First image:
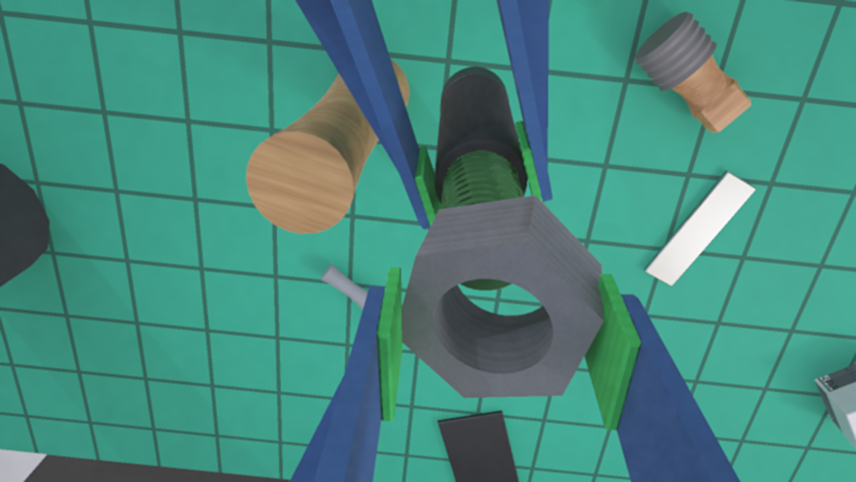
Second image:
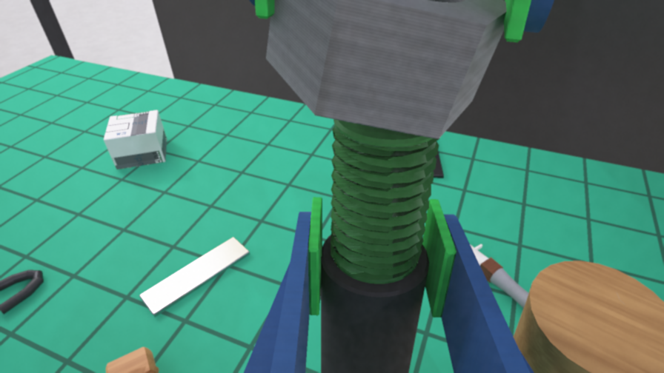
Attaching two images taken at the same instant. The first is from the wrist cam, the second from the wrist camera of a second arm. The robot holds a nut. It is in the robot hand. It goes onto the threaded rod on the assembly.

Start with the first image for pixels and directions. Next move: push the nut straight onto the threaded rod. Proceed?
No. Swing the nut's tail end 11 degrees right and 3 degrees away from the camera, pivoting on its leading end. Move the nut 3.3 mm left and 0.8 mm toward the camera. Then guide it straight on.
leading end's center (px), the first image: (504, 273)
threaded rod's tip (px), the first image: (486, 255)
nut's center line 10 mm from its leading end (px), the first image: (497, 304)
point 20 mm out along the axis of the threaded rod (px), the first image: (491, 318)
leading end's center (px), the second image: (371, 82)
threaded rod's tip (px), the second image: (387, 116)
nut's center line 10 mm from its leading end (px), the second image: (387, 25)
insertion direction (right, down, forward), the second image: [-0.02, 0.84, 0.55]
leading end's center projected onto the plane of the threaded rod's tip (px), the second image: (369, 113)
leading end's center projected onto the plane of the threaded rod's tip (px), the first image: (502, 257)

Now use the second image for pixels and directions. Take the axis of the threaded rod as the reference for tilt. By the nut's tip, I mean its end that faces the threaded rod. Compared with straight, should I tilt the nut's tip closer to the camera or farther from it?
Closer to the camera.

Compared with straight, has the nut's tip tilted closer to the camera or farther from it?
Farther from the camera.
